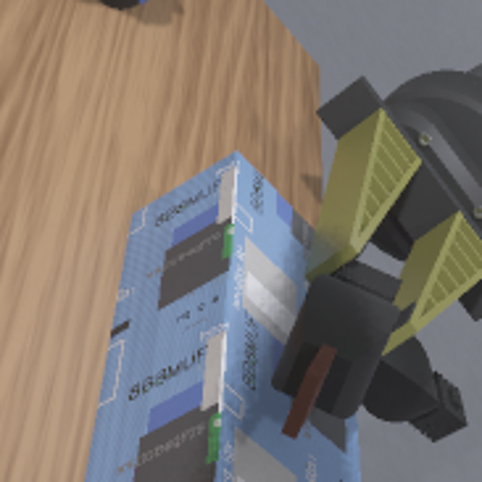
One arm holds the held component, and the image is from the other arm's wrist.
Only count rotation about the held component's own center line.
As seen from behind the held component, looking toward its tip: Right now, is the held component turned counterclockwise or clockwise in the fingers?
Clockwise

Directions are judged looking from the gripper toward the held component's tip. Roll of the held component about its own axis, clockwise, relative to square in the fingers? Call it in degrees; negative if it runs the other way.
30.1
